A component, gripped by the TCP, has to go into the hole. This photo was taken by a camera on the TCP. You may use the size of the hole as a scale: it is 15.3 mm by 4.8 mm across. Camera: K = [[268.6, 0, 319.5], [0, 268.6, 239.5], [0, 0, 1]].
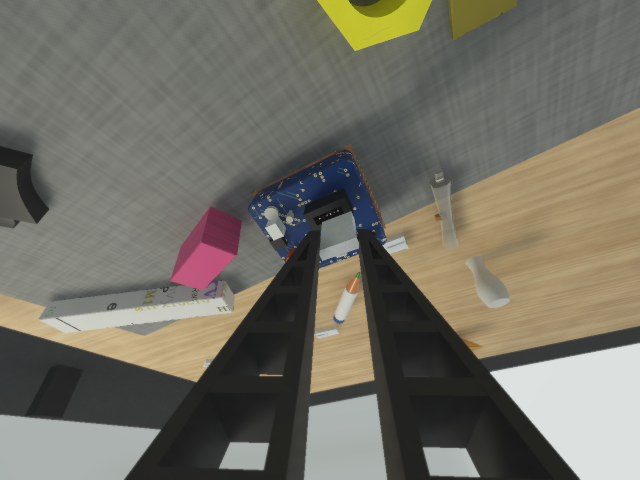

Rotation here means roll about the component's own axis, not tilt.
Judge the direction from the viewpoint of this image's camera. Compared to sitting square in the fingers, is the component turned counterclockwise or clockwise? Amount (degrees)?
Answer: Counterclockwise, 21°
